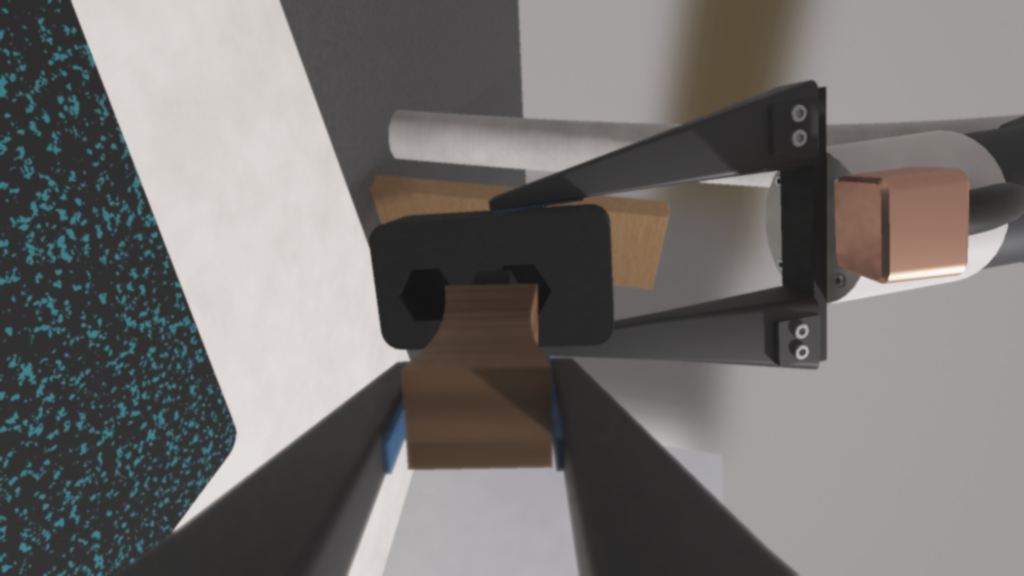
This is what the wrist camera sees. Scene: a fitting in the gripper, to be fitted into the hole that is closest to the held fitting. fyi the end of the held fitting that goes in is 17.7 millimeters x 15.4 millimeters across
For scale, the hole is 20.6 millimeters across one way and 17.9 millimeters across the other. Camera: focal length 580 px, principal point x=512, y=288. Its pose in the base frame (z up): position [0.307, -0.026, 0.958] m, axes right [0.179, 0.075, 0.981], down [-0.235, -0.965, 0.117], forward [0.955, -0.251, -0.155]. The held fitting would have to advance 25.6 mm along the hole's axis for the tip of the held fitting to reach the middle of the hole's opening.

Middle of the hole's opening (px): x=520, y=291
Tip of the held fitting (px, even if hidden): x=495, y=296
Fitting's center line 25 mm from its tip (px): x=491, y=321
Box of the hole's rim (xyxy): [490, 264, 549, 318]
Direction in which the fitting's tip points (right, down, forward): [0.00, -0.23, 0.97]
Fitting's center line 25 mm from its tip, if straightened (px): x=475, y=322
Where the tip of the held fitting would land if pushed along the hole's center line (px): x=510, y=276

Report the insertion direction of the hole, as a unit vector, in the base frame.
[1.00, 0.00, -0.02]

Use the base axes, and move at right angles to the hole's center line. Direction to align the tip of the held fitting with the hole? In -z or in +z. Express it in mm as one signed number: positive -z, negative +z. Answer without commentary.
-3.7

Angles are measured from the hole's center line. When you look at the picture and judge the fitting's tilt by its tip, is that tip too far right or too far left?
The tip is too far left.

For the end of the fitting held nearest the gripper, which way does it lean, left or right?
right

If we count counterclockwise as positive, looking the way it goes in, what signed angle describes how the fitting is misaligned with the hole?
-3°

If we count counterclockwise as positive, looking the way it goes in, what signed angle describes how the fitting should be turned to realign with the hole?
3°

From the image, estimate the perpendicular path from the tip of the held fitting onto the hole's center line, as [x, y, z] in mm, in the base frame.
[0.1, -4.7, 3.7]

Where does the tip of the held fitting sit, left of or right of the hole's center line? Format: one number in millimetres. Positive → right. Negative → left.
-3.3

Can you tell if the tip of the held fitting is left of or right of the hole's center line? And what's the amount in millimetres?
3.3 mm left

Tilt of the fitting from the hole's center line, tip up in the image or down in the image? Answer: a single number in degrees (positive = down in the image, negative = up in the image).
+1

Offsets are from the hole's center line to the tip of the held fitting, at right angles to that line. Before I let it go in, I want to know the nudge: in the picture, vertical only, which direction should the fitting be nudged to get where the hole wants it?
Down

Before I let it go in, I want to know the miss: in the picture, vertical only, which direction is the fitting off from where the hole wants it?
Up
